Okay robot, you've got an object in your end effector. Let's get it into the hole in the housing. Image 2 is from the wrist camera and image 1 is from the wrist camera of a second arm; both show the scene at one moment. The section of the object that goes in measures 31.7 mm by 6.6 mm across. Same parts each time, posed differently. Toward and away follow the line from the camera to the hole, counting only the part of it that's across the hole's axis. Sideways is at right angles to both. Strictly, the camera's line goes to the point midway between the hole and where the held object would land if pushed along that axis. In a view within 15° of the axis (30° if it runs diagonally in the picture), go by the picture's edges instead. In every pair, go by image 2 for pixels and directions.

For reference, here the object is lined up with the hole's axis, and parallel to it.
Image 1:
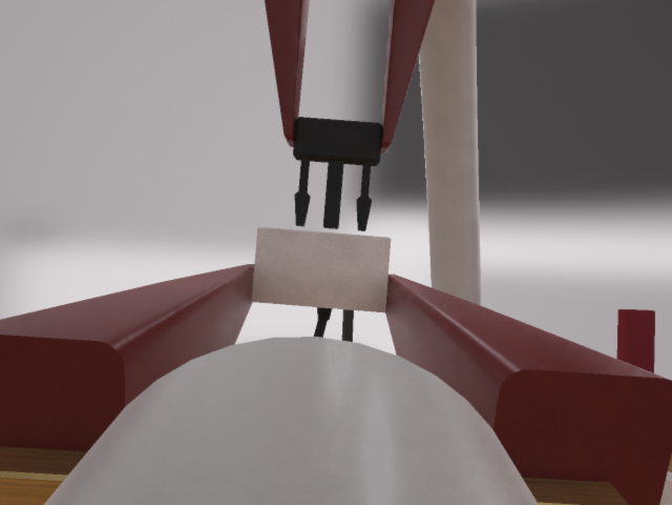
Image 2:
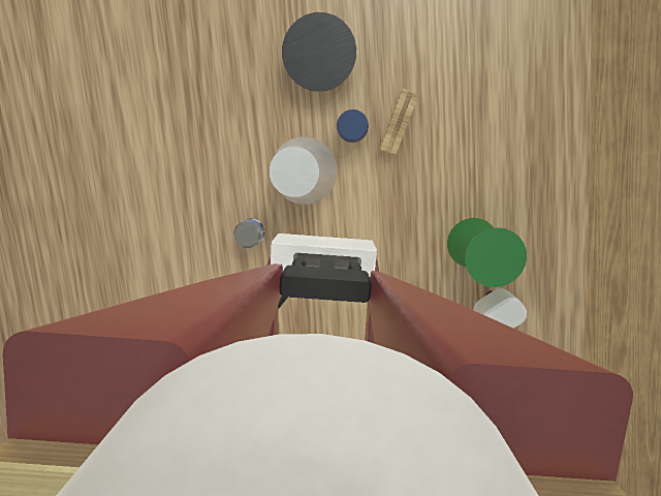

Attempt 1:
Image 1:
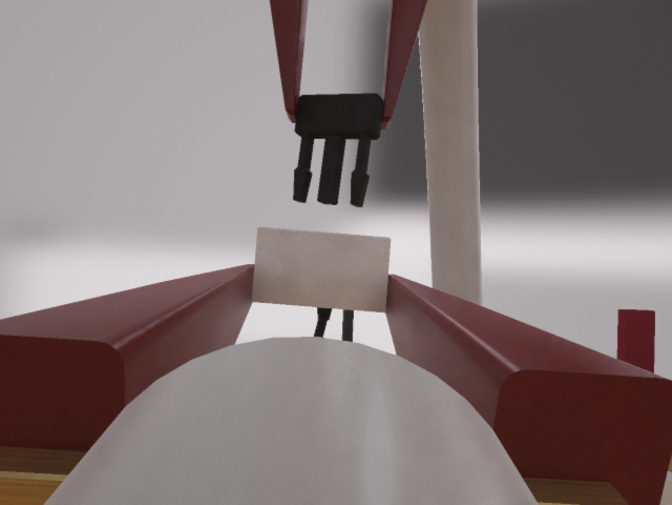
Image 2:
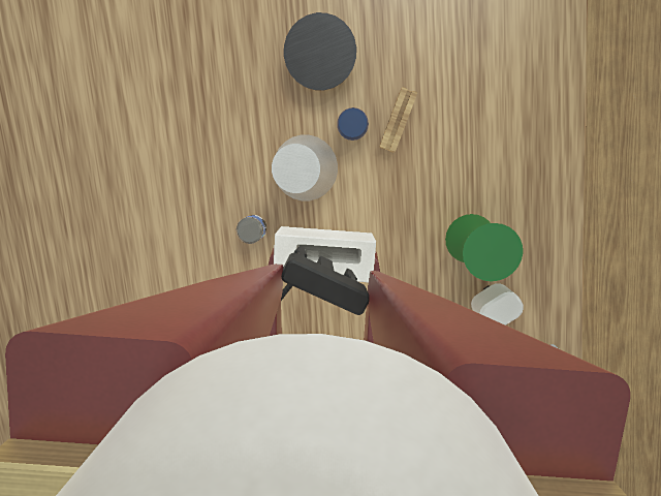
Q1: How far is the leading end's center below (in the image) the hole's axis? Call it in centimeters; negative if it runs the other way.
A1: 0.24
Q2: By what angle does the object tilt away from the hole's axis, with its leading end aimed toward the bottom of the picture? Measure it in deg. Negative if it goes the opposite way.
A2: 0
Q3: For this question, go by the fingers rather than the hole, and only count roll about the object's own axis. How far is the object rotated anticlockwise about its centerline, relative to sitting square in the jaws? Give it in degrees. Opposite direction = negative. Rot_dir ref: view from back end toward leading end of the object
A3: -22
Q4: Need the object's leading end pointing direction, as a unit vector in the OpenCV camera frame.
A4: [-0.04, -0.18, 0.98]

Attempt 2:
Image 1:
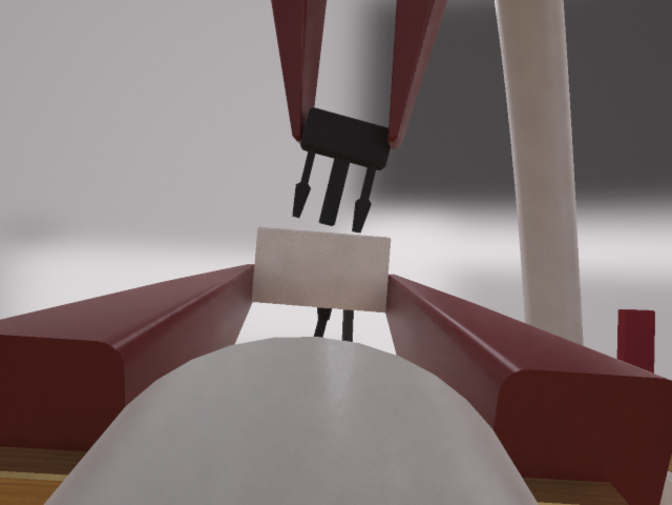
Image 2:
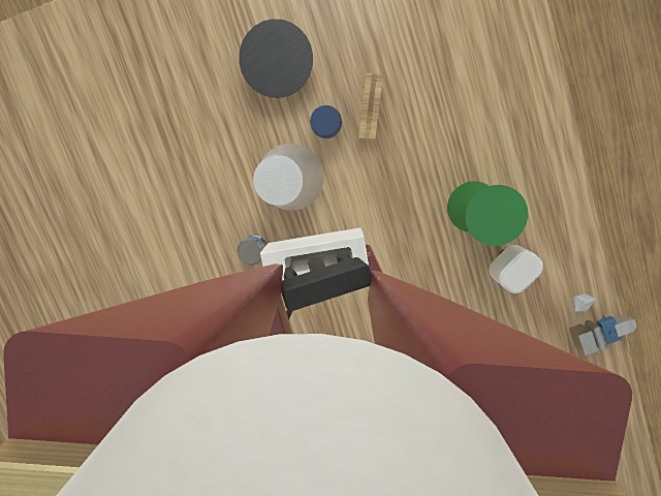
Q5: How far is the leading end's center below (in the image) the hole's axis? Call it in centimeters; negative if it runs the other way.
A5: 0.19
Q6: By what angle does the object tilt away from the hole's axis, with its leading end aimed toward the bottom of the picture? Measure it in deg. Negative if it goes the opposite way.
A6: 1
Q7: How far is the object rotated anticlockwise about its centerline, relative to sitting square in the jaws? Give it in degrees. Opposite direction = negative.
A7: 20
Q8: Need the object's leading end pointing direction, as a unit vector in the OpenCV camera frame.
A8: [-0.15, -0.16, 0.98]

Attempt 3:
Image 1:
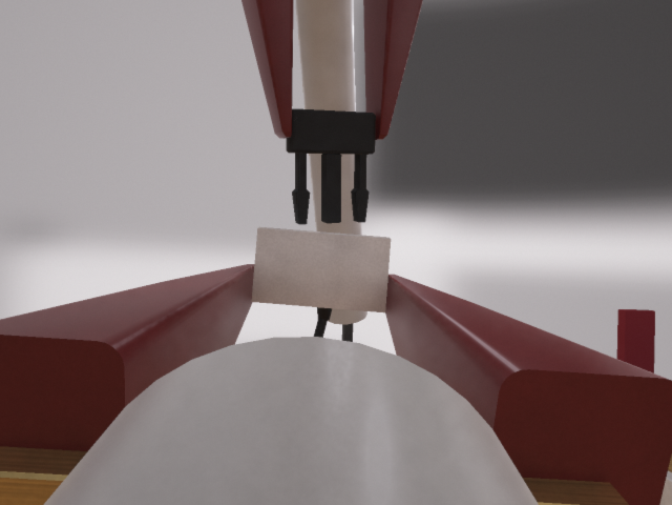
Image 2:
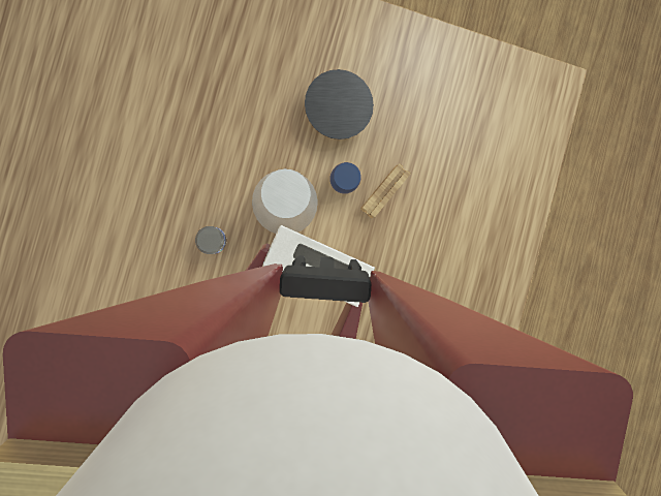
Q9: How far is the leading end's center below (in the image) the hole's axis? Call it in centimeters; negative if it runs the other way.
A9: 0.00
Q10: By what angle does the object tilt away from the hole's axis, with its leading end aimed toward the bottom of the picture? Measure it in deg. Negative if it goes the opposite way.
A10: -9
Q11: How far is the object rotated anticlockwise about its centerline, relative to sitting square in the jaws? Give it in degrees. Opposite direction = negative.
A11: 0
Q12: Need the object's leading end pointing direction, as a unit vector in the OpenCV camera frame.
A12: [0.01, -0.18, 0.98]

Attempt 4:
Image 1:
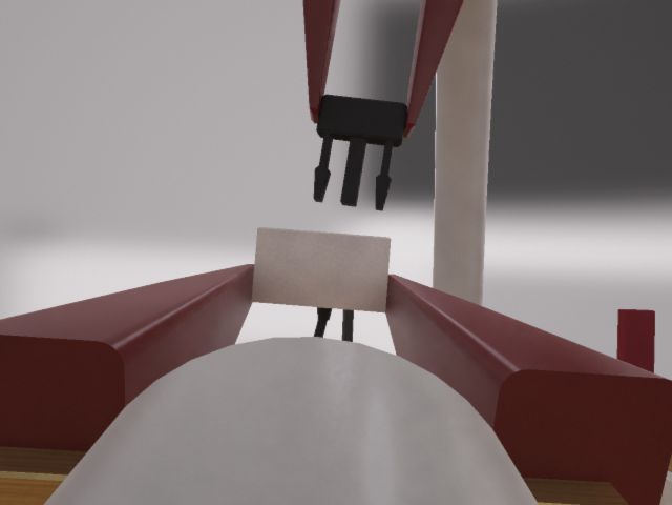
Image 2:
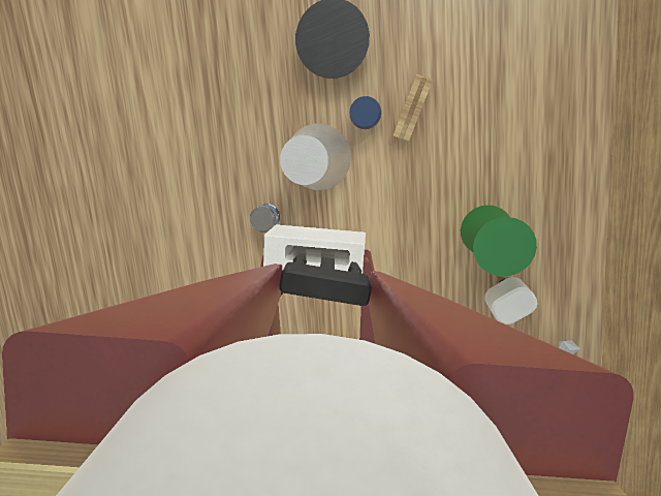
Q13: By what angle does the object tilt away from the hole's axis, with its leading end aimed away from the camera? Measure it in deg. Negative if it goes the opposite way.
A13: 4
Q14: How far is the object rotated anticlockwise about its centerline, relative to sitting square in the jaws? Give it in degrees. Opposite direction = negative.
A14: -5
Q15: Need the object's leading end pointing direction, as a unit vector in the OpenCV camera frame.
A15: [0.01, -0.18, 0.98]

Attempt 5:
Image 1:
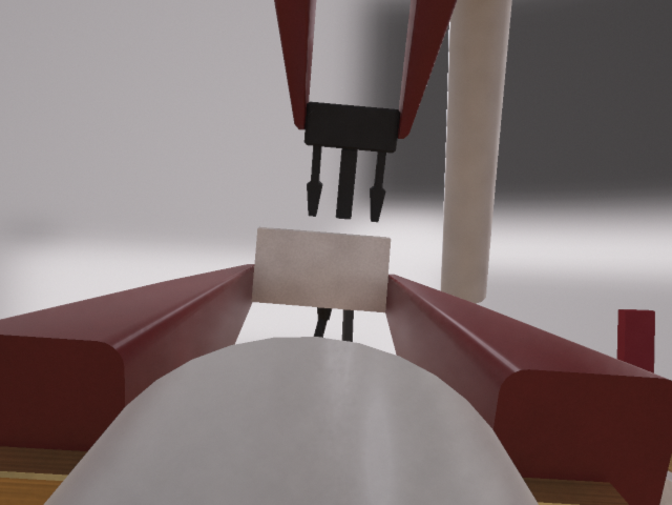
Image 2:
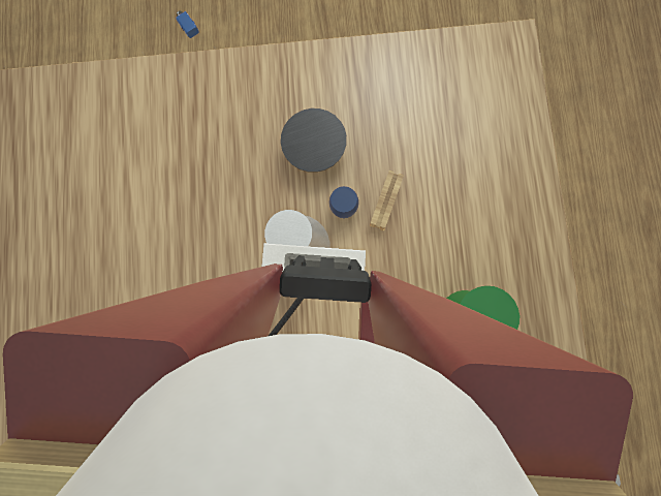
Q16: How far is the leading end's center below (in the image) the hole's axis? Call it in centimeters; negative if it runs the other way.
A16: 0.12
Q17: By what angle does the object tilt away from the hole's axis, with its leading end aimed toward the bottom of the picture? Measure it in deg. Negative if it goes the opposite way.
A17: -18
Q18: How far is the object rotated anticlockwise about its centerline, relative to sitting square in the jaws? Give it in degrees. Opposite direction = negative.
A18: 0
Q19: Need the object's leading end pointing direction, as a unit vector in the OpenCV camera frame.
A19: [0.01, -0.18, 0.98]
